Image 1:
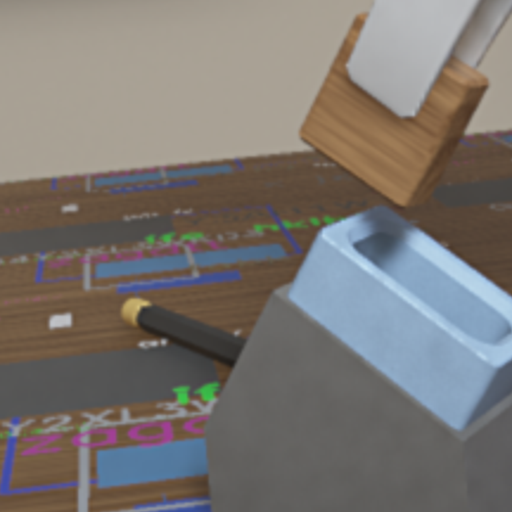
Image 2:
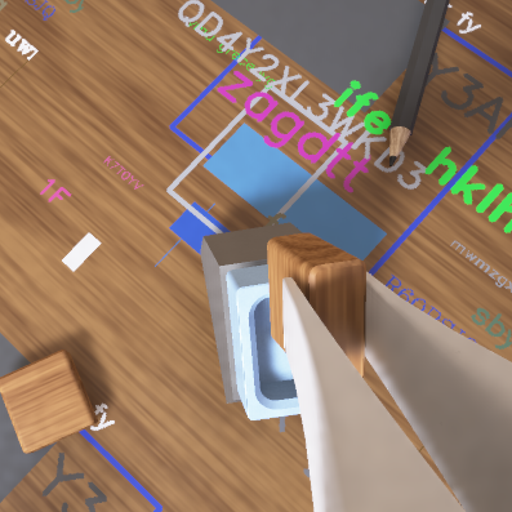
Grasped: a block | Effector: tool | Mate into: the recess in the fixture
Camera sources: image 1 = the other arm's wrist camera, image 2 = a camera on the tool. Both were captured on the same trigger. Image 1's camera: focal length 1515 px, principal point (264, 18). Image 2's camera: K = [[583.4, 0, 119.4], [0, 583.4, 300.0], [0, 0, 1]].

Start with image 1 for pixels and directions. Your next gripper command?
Tilt the block's back end 5° closer to the camera, pivoting on its leading end. Roll it 2° counterclockwise, as seen from its back end. Shift the block 23.3 mm right and 6.1 mm closer to the camera. Then guide it straight in.
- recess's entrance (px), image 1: (436, 279)
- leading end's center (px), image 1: (360, 170)
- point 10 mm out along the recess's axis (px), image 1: (458, 239)
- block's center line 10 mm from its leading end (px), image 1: (382, 128)
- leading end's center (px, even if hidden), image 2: (291, 286)
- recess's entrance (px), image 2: (290, 351)
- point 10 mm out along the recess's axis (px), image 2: (300, 367)
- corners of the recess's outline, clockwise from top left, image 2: (254, 301), (319, 292), (323, 397), (262, 406)
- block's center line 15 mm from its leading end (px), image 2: (313, 305)
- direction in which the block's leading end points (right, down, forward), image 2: [-0.08, -0.31, 0.95]
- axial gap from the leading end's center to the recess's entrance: 10.1 mm
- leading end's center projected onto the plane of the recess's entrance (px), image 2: (280, 274)
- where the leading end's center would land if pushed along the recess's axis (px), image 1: (339, 211)
